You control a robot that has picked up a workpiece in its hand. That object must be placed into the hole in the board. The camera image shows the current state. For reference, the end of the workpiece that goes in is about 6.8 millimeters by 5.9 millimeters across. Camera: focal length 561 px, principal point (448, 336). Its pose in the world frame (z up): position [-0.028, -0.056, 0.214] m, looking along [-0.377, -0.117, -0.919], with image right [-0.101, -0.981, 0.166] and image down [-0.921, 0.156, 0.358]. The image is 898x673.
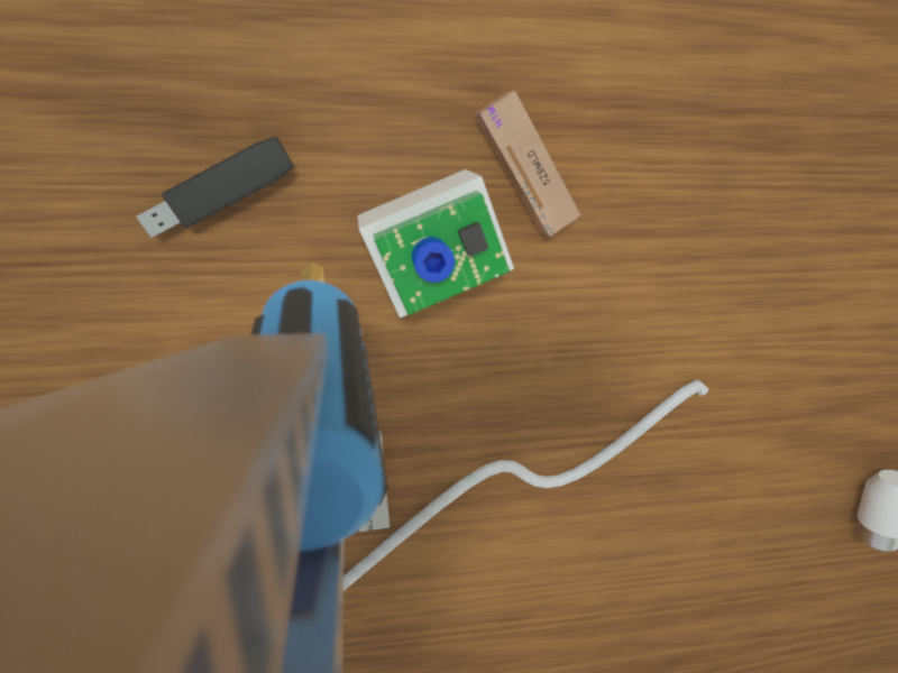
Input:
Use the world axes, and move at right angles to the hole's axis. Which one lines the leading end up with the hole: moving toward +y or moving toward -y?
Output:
-y
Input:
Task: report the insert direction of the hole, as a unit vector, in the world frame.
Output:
[0.00, 0.00, -1.00]
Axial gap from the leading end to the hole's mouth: 6.7 mm
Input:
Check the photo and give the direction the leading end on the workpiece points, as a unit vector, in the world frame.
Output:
[0.09, 0.03, -1.00]
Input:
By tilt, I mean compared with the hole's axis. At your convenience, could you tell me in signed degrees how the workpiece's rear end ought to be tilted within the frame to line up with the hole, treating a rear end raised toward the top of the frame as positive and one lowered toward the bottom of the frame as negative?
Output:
+5°
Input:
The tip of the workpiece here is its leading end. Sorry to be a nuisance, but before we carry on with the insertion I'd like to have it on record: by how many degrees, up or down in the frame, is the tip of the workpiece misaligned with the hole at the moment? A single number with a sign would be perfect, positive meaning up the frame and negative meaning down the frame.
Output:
+5°
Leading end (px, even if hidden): (312, 273)
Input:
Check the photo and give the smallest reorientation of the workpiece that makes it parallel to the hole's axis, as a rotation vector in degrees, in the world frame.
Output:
[-2, 5, 0]
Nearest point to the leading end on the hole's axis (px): (438, 268)
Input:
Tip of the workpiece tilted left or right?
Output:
Left
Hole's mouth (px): (434, 262)
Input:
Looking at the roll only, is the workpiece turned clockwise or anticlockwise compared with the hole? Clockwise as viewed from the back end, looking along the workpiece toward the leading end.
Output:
Clockwise
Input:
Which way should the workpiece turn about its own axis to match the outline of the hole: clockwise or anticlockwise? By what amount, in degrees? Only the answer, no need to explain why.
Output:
20° anticlockwise
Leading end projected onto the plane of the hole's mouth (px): (314, 267)
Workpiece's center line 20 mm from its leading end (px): (311, 299)
